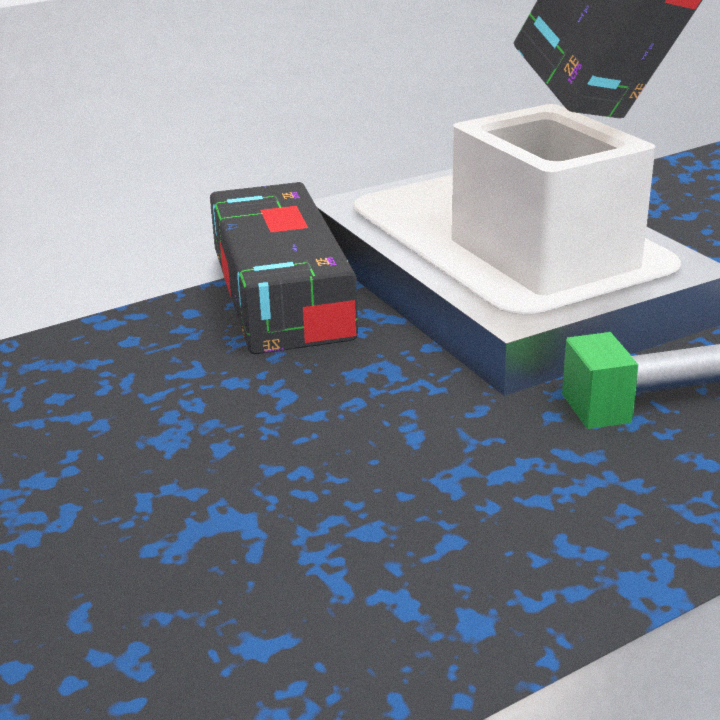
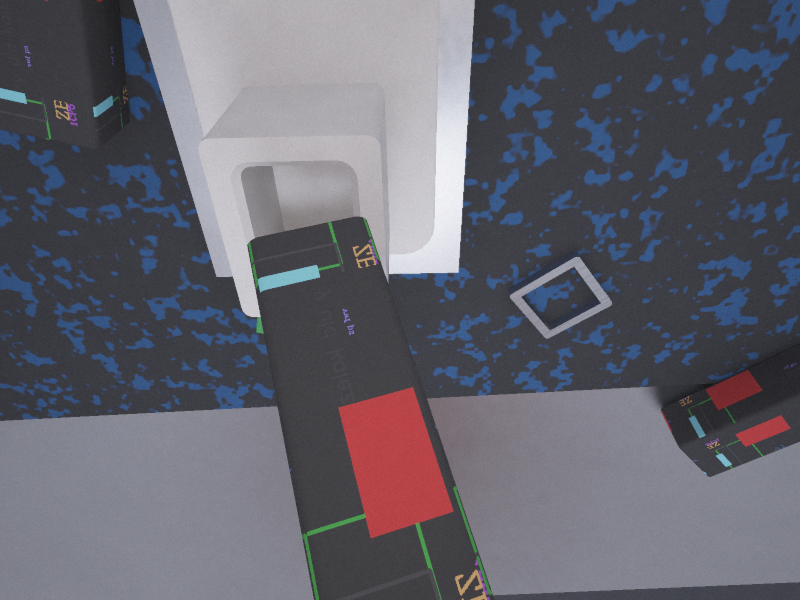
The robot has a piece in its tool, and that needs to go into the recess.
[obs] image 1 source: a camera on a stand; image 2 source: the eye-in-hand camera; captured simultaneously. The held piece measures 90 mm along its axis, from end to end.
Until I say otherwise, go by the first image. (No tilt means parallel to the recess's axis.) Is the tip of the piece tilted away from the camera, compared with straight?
Yes
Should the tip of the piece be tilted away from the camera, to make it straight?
No
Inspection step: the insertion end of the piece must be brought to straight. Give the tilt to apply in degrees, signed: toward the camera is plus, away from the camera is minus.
8°
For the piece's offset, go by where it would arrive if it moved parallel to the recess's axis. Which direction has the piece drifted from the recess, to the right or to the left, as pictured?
It has drifted to the right.
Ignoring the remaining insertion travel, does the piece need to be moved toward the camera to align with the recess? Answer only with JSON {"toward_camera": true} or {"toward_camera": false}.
{"toward_camera": true}
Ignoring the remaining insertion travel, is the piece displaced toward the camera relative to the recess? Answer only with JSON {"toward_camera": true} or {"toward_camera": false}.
{"toward_camera": false}
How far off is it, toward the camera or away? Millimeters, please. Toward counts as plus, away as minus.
-3.9 mm
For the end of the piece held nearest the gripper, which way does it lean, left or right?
right
